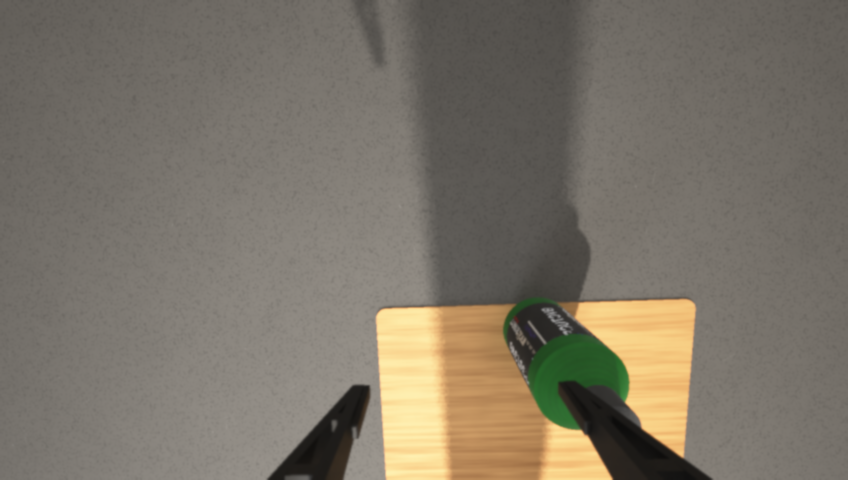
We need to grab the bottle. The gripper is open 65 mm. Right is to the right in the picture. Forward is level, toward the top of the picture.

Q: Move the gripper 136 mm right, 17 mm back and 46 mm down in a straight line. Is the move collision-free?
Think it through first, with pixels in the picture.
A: Path of the gripper's tip: (463, 388) to (732, 368)
Height above the table: 185 mm to 139 mm
Nothing is in the way.
Answer: Yes
